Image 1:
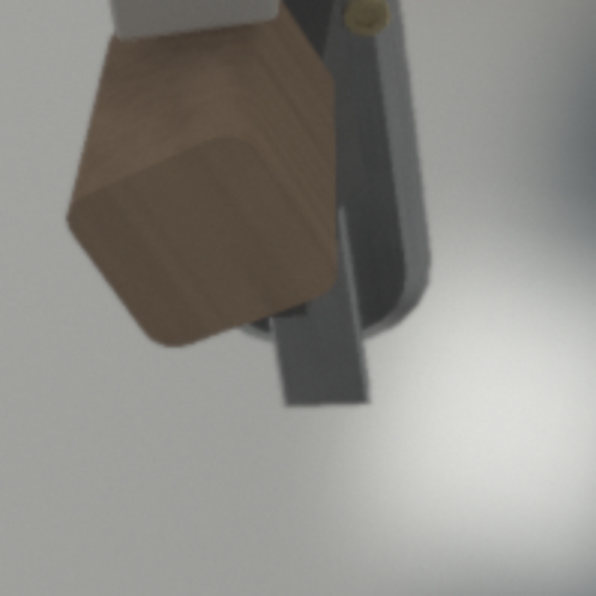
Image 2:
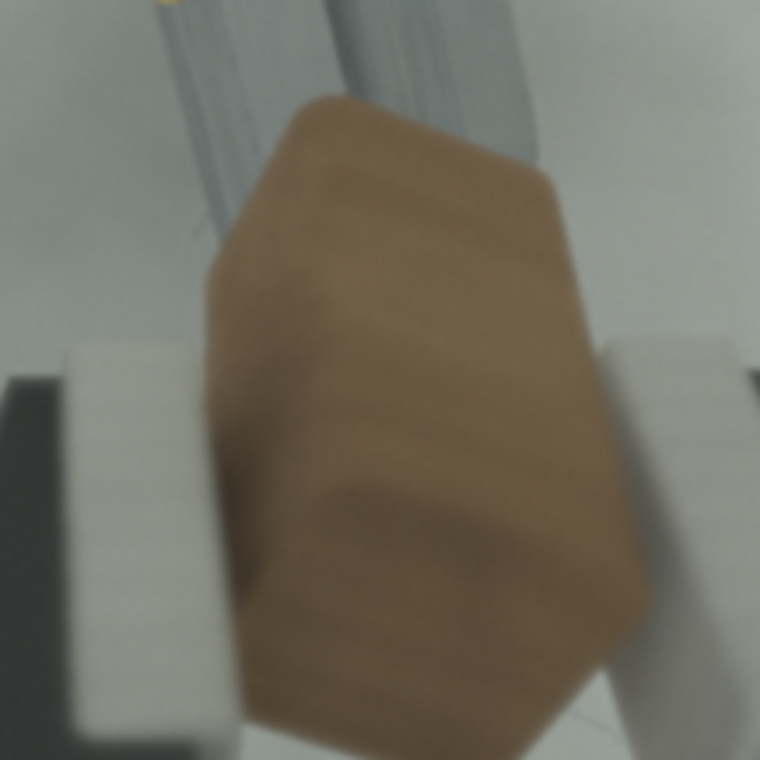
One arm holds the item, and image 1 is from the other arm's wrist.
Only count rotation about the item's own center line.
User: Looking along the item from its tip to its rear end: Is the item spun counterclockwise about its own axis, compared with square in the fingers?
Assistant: Yes
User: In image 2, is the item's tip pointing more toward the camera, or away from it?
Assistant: Away
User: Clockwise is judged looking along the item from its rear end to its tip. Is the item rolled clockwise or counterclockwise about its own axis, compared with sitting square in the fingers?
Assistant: Clockwise
